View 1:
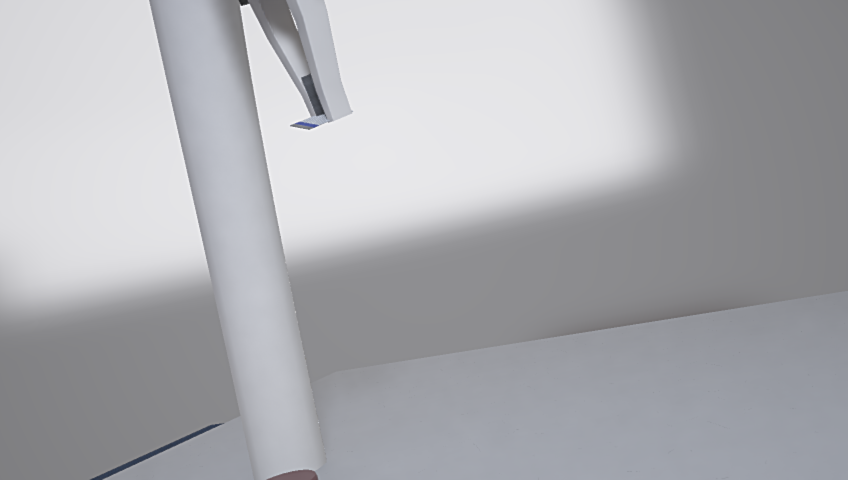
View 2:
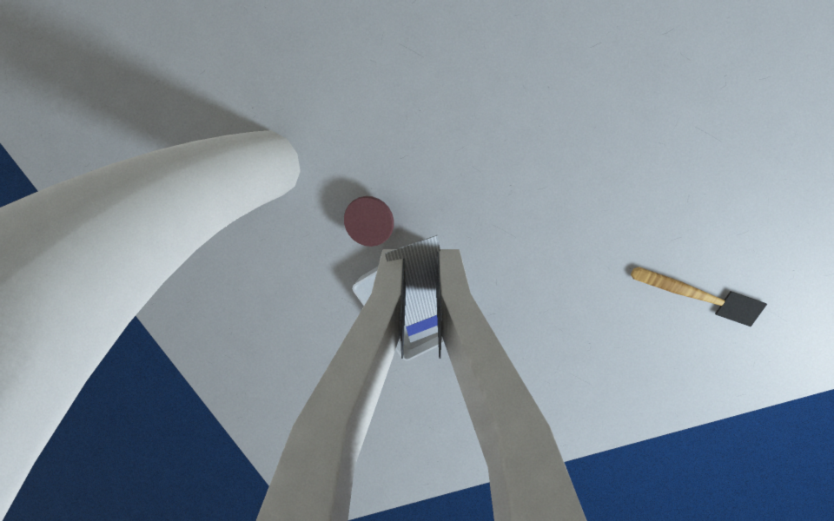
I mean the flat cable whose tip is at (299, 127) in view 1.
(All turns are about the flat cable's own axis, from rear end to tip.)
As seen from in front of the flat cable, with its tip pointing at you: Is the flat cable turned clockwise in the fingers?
Yes
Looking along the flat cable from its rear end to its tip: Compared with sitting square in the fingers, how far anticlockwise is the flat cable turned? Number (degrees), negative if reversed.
19
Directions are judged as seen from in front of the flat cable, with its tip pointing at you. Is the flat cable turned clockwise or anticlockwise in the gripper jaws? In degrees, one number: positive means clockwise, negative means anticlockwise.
19
